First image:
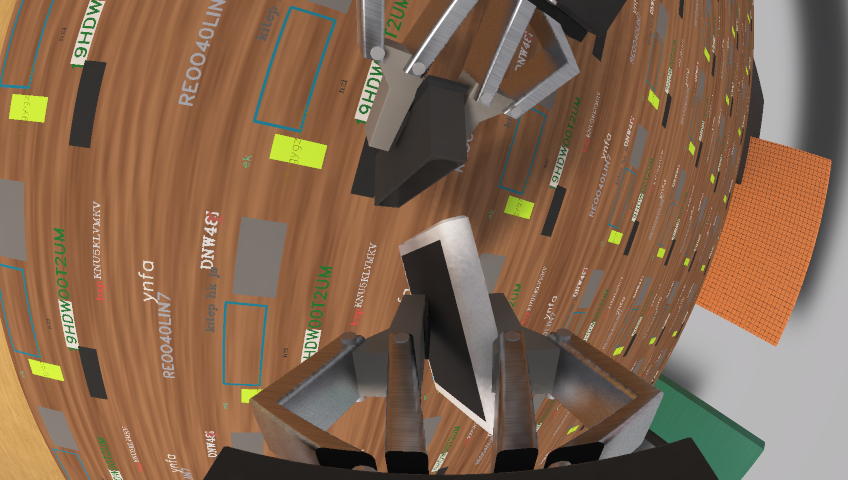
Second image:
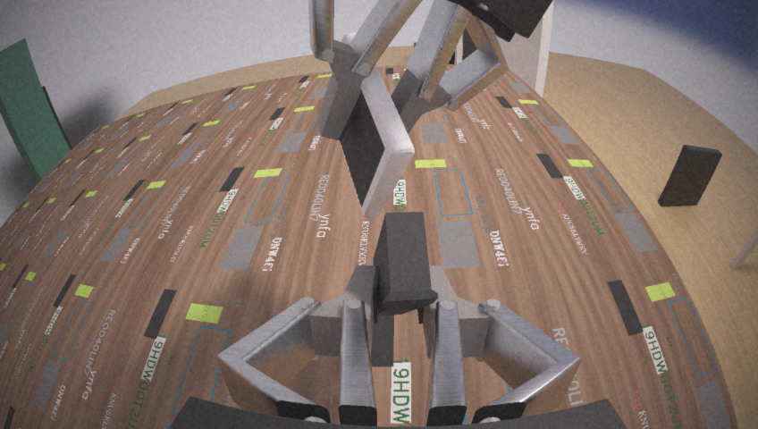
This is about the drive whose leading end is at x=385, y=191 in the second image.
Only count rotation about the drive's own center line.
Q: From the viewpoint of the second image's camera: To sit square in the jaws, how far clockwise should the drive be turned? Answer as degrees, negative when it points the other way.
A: 20
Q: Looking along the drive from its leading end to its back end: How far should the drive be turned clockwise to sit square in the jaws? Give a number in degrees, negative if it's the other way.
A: 20
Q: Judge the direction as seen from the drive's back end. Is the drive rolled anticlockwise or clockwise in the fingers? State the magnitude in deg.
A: 20 degrees clockwise
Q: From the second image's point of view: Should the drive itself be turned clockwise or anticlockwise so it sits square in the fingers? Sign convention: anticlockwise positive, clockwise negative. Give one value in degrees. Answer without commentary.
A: -20
